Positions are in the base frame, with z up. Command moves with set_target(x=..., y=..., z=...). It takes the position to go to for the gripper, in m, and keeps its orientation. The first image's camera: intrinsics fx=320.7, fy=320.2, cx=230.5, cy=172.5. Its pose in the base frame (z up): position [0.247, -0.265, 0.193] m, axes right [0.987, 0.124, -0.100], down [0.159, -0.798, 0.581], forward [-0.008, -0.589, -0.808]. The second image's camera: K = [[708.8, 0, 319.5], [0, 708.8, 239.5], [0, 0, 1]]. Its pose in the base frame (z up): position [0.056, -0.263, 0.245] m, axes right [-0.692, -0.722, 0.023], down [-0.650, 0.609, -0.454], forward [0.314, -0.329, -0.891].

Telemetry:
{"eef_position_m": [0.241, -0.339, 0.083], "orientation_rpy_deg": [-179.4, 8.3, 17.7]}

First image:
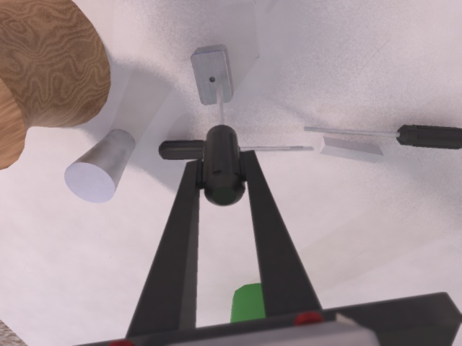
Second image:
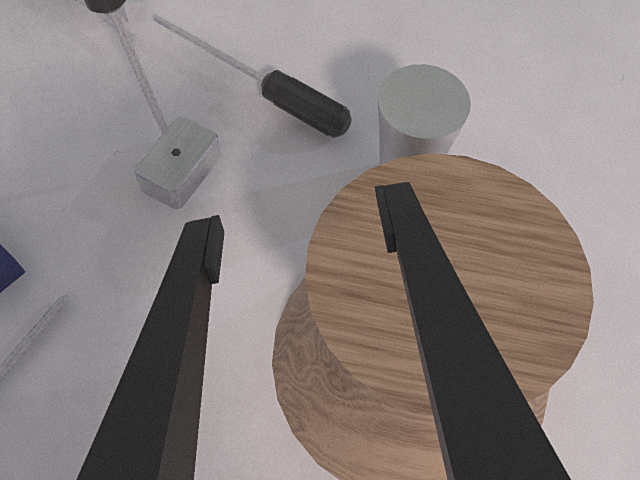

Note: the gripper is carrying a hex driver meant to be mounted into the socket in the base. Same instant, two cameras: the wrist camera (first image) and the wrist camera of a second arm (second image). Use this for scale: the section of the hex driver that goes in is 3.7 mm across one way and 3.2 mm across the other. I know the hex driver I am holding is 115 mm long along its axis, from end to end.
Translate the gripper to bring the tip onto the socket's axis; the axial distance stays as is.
set_target(x=0.235, y=-0.338, z=0.083)
